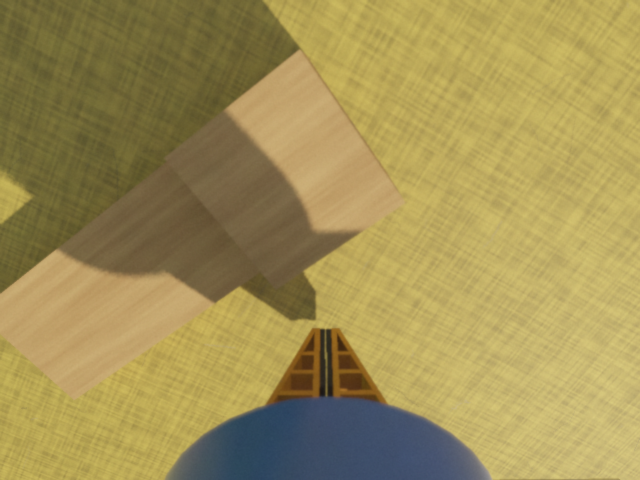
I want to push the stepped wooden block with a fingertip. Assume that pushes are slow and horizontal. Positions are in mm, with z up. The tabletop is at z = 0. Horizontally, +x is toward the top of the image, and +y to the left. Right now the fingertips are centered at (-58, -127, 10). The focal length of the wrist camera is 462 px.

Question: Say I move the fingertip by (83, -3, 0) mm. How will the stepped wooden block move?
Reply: It slides, and turns counterclockwise by about 25° (seen from above).

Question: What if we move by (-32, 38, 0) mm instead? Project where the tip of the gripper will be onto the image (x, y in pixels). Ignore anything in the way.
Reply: (225, 416)

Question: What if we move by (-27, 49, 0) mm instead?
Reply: (192, 404)
